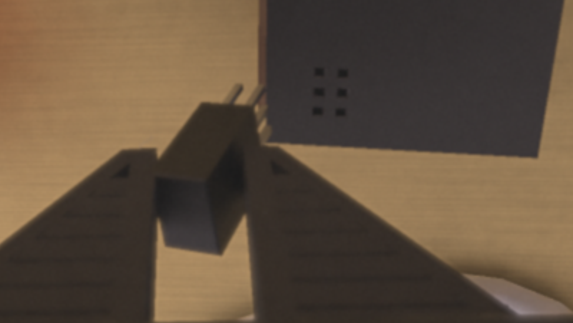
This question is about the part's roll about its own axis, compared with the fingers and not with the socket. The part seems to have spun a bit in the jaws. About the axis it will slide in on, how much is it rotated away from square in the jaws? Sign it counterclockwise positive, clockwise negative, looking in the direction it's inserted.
8.8°
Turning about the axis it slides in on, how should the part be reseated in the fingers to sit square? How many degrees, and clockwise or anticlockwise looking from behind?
8.8 degrees clockwise
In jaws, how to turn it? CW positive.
+8.8°
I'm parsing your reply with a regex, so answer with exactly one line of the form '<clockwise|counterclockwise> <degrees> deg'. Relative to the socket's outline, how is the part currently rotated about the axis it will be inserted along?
counterclockwise 8.7 deg
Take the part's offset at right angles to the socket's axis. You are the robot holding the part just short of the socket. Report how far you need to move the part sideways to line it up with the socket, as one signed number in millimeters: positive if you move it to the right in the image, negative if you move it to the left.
+11.4 mm
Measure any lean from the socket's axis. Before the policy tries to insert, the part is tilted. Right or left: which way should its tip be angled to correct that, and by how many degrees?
Left, 16.0 degrees
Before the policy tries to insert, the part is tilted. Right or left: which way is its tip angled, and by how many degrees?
Right, 16.0 degrees
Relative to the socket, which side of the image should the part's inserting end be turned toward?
Left
